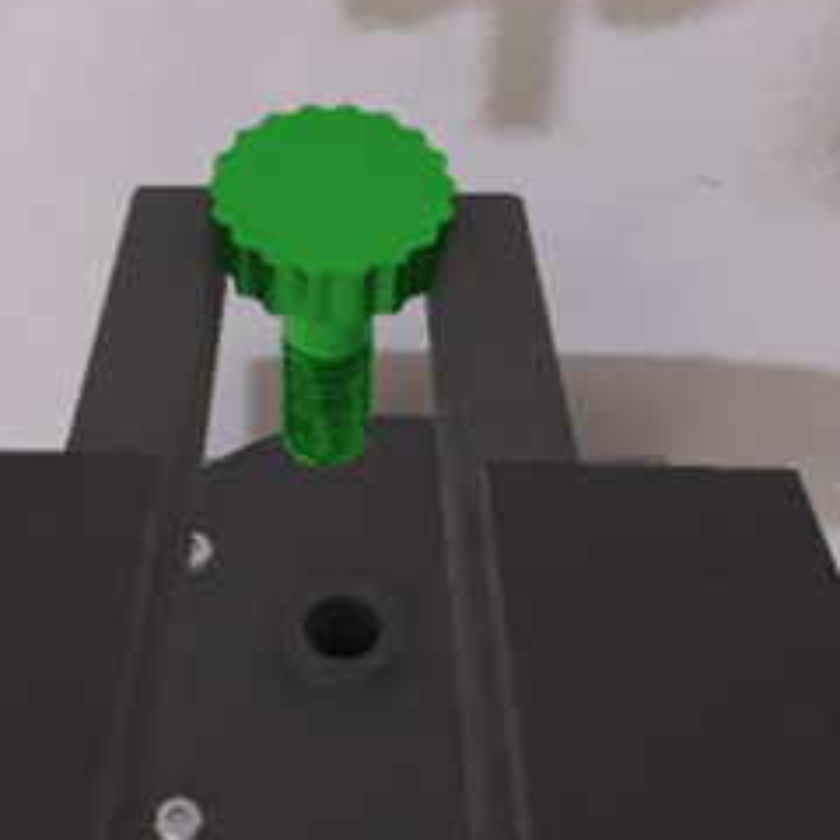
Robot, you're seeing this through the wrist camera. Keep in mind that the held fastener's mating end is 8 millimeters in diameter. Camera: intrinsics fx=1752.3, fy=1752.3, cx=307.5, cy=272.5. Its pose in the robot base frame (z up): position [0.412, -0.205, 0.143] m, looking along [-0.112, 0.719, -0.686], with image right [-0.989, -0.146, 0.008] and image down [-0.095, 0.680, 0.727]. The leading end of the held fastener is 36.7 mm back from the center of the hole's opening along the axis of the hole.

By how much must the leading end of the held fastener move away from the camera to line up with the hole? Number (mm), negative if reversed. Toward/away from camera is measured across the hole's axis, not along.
3.0
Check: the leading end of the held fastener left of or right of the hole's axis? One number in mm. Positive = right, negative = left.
-2.4
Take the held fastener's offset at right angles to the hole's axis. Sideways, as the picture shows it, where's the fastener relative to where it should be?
Too far left
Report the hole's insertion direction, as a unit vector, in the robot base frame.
[-0.14, 0.99, 0.00]
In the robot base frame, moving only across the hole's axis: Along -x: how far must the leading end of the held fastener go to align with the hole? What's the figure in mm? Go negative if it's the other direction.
2.5
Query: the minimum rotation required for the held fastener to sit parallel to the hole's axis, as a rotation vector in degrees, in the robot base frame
[0, 0, 0]
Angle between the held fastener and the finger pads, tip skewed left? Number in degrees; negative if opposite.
0
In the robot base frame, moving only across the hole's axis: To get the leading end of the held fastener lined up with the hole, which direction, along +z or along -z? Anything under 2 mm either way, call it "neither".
-z
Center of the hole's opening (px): (342, 626)
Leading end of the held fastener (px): (325, 433)
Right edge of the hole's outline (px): (381, 627)
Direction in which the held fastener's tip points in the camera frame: [-0.01, 0.69, 0.73]
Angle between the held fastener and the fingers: 70°
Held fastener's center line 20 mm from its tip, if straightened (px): (329, 281)
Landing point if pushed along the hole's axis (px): (318, 650)
